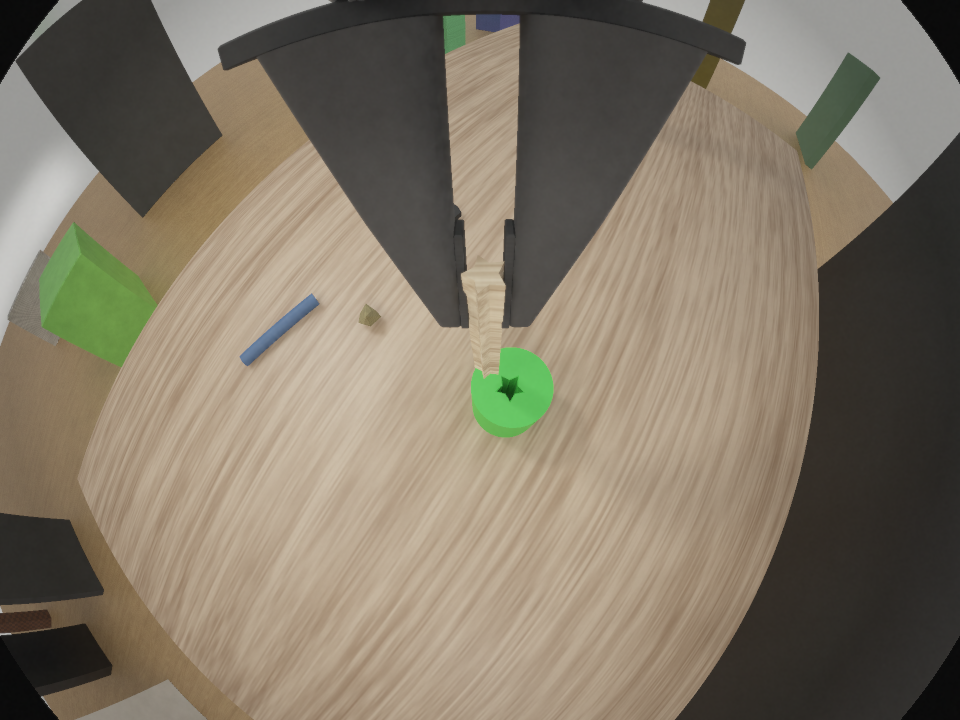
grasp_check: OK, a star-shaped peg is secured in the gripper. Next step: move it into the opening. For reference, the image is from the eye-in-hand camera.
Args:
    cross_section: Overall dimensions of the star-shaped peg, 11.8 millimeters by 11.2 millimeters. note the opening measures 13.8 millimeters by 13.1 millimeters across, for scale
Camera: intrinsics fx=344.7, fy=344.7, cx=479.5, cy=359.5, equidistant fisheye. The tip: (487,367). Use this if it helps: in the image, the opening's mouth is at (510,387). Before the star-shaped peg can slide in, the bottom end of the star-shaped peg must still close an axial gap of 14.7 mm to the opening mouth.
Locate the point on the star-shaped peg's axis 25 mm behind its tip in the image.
(487,349)
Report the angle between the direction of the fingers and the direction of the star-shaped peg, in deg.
16
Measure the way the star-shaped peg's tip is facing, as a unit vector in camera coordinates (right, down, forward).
[0.03, 0.31, 0.95]
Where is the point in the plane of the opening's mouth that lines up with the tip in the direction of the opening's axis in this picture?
(487,375)
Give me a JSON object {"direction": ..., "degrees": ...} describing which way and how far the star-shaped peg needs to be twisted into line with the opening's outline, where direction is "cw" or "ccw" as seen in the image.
{"direction": "ccw", "degrees": 17}
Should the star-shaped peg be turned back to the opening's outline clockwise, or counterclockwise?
counterclockwise
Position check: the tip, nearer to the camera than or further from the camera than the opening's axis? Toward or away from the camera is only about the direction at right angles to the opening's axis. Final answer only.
further
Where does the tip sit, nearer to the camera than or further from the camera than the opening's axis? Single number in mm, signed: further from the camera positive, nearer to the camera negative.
3
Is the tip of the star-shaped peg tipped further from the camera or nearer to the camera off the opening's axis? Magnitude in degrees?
1 deg further
